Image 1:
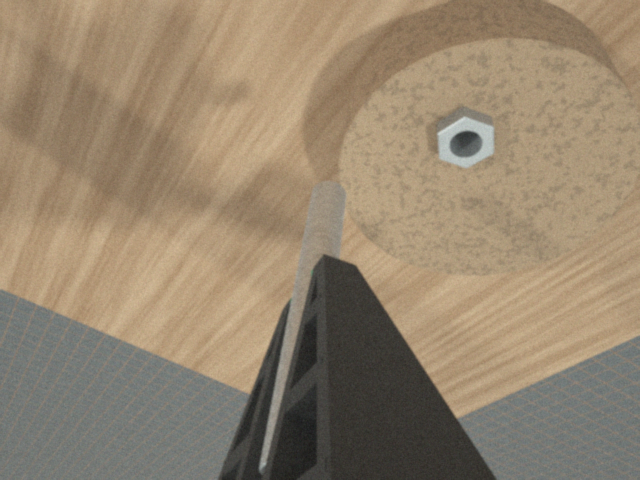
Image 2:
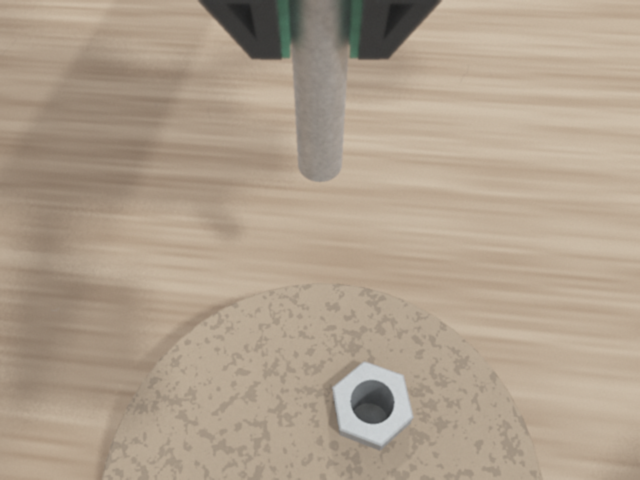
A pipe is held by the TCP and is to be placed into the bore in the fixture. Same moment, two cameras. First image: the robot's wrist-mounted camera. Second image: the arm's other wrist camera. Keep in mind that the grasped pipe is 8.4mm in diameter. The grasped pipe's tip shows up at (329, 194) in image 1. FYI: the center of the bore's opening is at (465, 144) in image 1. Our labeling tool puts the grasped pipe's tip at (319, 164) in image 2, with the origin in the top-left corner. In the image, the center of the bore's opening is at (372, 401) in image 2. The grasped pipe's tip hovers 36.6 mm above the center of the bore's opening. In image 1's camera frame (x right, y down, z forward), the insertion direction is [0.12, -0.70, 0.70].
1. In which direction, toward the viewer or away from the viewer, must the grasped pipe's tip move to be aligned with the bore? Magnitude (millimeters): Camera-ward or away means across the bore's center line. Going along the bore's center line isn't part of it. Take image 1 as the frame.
Away, 11.0 mm

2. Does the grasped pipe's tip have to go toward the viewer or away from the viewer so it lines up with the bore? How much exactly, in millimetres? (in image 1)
Away, 11.0 mm

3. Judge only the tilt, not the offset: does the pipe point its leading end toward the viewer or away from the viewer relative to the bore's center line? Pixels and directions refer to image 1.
Away

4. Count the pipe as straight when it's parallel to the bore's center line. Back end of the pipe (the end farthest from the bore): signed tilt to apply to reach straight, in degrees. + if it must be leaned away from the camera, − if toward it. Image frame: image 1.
2°

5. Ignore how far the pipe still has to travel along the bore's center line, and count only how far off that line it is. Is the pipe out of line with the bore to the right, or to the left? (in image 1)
left

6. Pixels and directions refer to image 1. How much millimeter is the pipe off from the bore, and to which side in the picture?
35.8 mm to the left

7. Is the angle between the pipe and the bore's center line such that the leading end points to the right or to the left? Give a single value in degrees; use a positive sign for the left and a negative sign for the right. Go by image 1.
1

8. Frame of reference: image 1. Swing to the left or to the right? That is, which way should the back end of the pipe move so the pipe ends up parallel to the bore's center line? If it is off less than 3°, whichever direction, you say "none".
none
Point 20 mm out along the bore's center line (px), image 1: (471, 187)
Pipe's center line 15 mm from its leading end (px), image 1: (322, 236)
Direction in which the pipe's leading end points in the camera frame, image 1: [0.11, -0.68, 0.73]
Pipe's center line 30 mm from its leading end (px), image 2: (319, 39)
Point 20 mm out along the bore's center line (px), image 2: (376, 375)
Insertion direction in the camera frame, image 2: [0.04, 0.48, 0.87]
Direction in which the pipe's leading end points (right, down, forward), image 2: [0.00, 0.49, 0.87]
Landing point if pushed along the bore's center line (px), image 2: (325, 253)
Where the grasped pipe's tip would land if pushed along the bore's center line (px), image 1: (342, 114)
